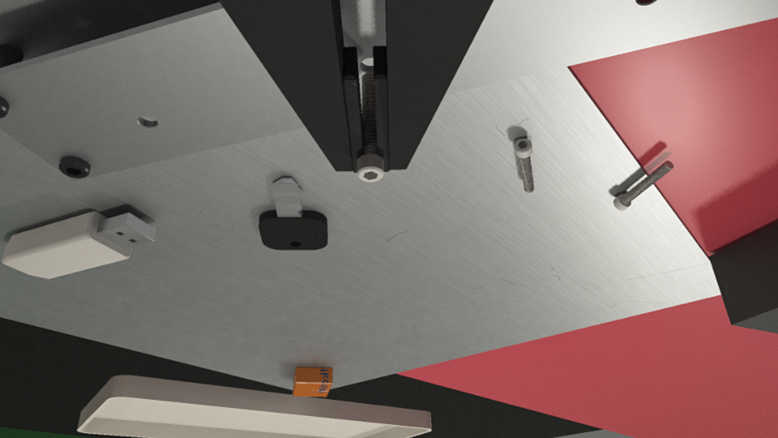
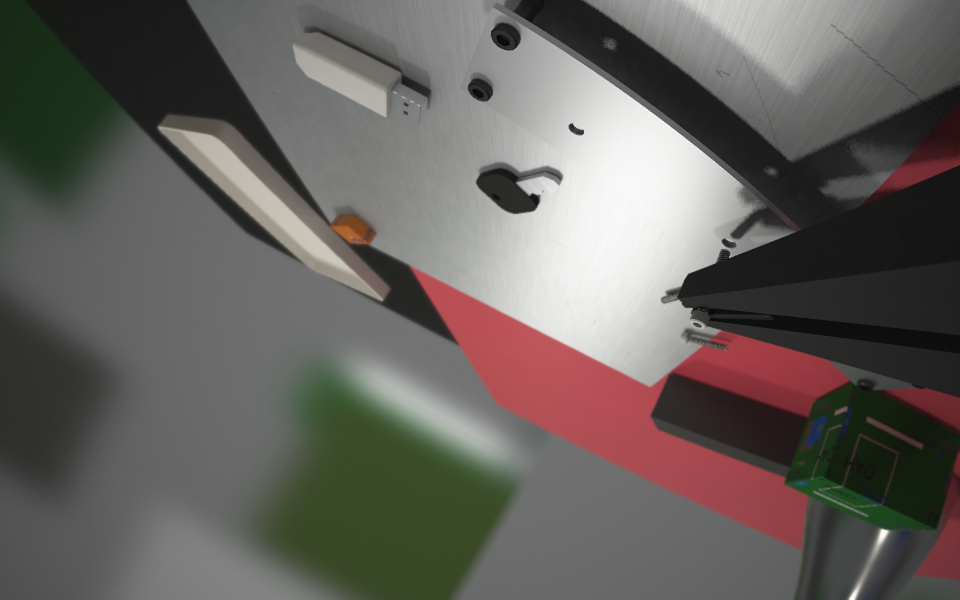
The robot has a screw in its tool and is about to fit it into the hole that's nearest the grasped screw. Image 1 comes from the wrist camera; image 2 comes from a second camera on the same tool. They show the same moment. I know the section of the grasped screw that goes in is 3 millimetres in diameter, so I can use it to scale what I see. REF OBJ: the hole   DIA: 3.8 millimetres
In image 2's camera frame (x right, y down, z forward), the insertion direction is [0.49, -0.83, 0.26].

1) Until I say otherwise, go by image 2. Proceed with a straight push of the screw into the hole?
Yes. It's lined up and straight, so guide it straight in.
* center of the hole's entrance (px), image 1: [370, 66]
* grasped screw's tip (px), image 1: [369, 77]
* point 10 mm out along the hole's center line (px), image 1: [371, 105]
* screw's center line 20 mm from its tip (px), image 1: [370, 162]
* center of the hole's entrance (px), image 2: [728, 243]
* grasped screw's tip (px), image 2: [725, 251]
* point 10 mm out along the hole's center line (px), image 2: [717, 273]
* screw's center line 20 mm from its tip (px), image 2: [701, 315]
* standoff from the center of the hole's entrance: 3.0 mm
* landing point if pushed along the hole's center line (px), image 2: [728, 242]
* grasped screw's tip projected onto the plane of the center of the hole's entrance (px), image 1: [369, 65]

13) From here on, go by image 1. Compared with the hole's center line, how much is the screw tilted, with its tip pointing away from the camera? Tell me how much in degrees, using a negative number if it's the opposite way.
0
